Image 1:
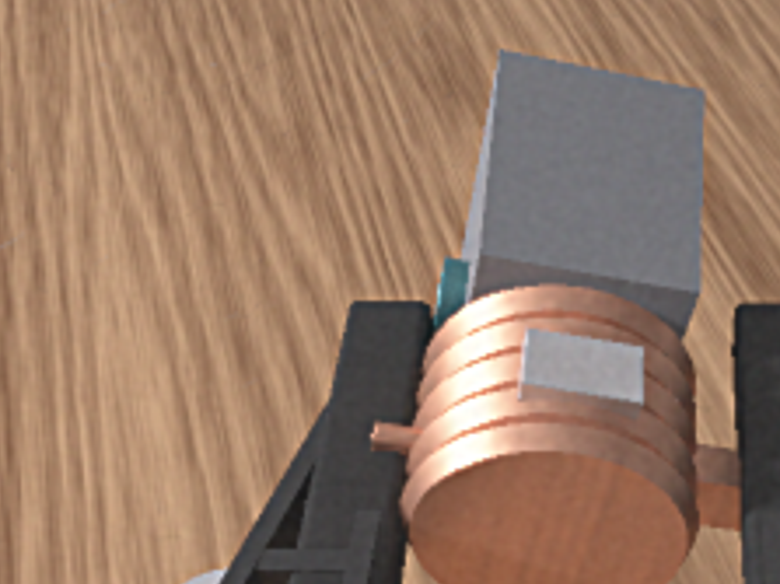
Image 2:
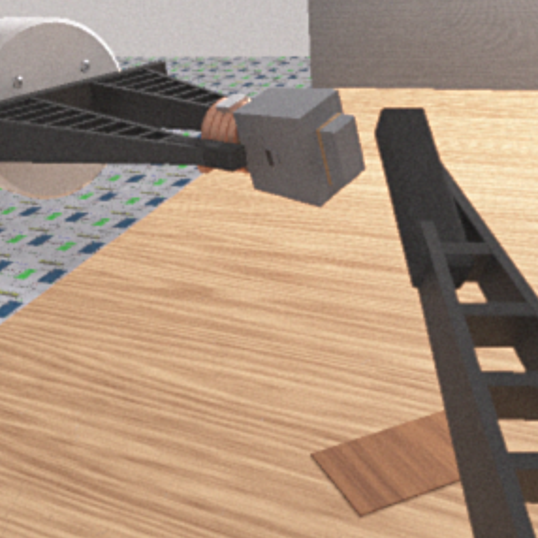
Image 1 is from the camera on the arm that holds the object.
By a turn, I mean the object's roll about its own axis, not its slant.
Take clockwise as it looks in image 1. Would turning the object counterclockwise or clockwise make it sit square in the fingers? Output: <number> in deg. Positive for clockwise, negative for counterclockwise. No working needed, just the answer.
-13
